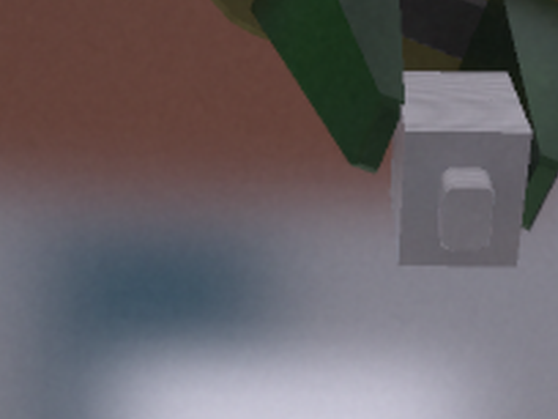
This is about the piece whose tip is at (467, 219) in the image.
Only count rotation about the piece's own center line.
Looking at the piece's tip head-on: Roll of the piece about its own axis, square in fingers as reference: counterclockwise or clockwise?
Counterclockwise

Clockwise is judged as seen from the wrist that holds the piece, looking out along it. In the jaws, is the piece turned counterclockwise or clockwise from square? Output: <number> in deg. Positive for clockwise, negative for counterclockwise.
20
